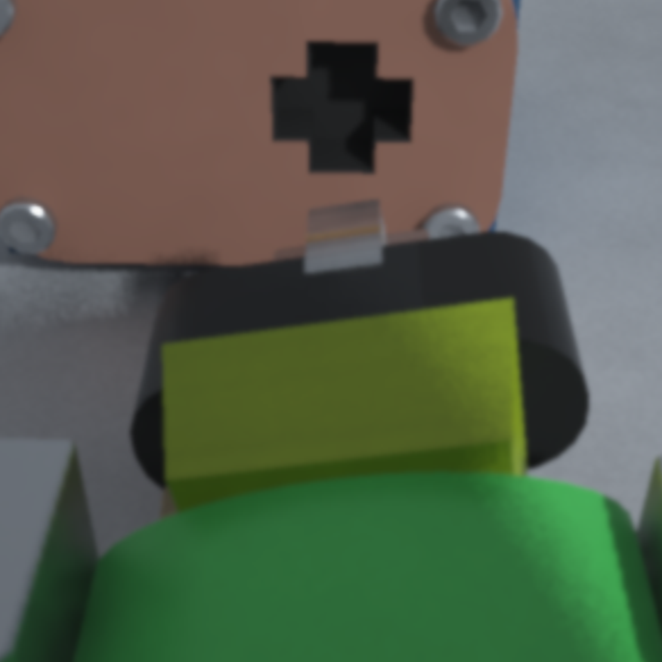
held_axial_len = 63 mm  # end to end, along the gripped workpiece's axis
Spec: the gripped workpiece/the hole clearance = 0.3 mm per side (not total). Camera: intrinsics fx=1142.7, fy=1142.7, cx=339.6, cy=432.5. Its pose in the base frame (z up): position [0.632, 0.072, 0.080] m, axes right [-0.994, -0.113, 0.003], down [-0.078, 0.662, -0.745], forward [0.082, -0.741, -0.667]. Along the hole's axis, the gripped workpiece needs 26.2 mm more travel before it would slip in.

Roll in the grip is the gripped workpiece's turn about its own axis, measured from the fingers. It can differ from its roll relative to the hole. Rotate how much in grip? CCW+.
-10°

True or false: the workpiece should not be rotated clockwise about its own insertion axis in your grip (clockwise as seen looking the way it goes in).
False

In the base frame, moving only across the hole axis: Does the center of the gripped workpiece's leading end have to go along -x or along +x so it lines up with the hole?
+x

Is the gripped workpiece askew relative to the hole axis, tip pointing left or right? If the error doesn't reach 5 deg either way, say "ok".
ok

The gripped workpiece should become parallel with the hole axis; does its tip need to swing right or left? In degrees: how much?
1 deg right

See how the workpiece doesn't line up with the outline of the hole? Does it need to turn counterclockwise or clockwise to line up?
clockwise

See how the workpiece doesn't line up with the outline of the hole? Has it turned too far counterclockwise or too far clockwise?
counterclockwise

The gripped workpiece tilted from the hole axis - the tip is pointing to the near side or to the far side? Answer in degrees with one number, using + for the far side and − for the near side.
0

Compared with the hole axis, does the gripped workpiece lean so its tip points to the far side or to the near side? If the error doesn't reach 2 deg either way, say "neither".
neither

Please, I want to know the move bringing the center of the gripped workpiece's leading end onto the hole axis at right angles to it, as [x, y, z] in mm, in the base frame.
[1.8, 0.2, 2.5]

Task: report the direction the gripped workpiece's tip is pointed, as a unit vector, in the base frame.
[0.10, -0.99, -0.01]

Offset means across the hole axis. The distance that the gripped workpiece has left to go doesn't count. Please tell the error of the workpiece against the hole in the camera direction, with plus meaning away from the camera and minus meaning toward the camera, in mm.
+2.4 mm

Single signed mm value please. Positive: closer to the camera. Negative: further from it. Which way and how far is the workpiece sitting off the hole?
-2.4
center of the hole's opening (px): (341, 110)
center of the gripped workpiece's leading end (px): (356, 267)
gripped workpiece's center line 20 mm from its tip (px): (356, 408)
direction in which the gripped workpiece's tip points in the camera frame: [0.01, -0.66, 0.75]
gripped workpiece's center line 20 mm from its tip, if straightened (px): (353, 410)
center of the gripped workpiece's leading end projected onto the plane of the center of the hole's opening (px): (358, 131)
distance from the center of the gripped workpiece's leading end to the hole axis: 3.1 mm
